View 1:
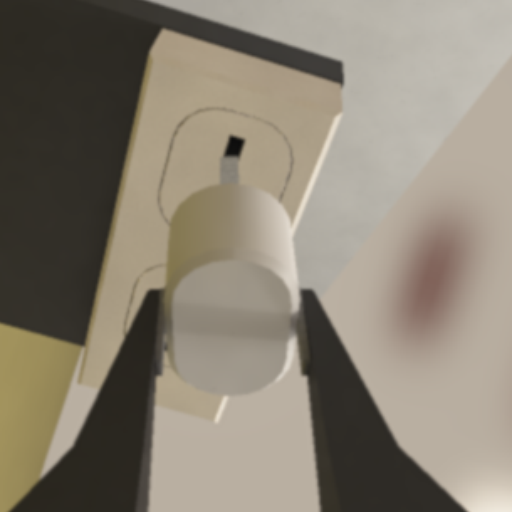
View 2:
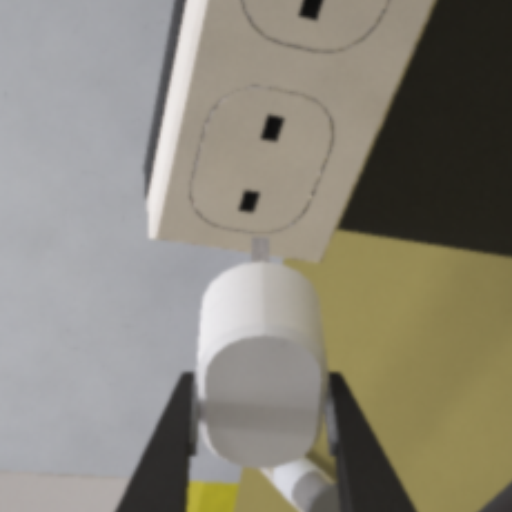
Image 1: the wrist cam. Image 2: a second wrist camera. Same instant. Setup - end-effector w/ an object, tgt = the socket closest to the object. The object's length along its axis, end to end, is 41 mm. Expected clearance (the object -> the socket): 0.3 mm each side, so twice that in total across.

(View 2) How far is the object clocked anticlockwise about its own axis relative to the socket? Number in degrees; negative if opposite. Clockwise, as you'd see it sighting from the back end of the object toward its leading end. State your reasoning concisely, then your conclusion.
Across its leading end, its midline runs from (250, 287) to (267, 287)
Matched to the socket, that would run from (251, 285) to (267, 289)
So it's rolled about 15° anticlockwise
So: +15

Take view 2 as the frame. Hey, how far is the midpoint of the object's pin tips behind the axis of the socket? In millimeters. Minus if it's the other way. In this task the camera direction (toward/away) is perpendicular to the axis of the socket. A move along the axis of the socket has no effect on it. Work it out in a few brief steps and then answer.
View 2: leading end at (259, 287), socket at (260, 166)
View 1: leading end at (228, 207), socket at (223, 182)
Let g be the gap along the axis, d the offset away from view 2's camera, and s the offset to the right in view 2
s ≈ -6.5 mm
In view 2 it looks 27.1 mm out along the axis: 0.55 g + 0.84 d + 0.03 s = 27.1
In view 1 it looks 5.6 mm out along the axis: 0.47 g - 0.82 d + 0.32 s = 5.6
Solving: g = 34.1 mm, d = 10.2 mm
So: +10.2

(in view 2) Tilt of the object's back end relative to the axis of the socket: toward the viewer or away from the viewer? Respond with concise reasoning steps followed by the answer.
If it were straight, the object would be seen about 42° from end-on
It's seen about 35° from end-on
Its back end leans 42 - 35 = 7° toward the viewer, so its leading end points away from the viewer
So: Toward
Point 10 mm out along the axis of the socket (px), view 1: (219, 199)
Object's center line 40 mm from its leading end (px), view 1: (231, 329)
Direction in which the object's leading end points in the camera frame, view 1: [0.00, -0.68, 0.74]
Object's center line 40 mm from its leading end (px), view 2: (262, 403)
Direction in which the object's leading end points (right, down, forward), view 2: [0.00, -0.68, 0.74]
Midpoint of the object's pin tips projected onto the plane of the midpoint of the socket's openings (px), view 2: (243, 204)
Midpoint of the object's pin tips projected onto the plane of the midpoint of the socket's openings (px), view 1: (240, 145)

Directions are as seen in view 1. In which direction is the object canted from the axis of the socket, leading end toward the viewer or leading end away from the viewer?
Toward

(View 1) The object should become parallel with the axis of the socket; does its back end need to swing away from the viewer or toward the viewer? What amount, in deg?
Toward, 5 deg
